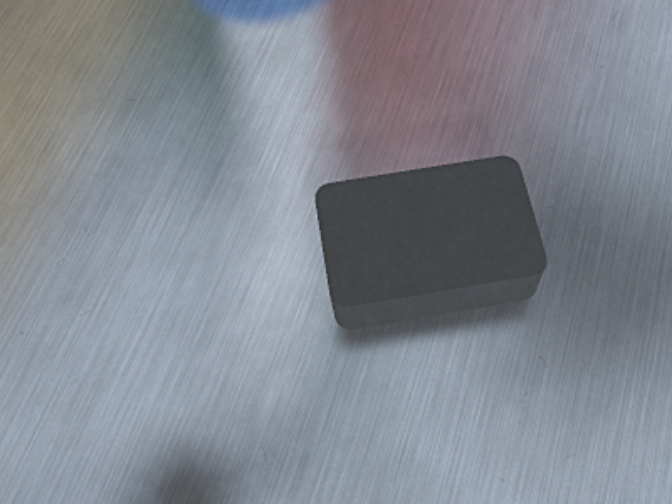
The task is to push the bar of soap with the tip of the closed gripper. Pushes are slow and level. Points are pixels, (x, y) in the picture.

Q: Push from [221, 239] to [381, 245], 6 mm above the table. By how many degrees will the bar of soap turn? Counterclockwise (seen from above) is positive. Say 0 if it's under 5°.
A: 0

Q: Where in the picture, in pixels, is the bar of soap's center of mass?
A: [427, 241]

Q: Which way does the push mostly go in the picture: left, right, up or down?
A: right
